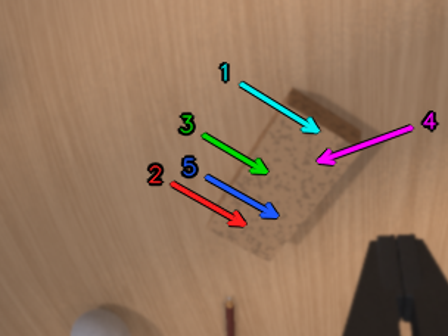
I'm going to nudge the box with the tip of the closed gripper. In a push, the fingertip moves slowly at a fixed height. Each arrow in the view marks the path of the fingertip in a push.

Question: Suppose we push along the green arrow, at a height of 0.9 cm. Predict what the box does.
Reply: It slides along with almost no turn.

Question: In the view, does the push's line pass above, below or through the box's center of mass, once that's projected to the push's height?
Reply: Through it

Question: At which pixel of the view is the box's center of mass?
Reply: (279, 182)

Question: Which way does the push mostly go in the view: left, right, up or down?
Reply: right

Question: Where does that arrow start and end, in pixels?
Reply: From (204, 135) to (265, 171)
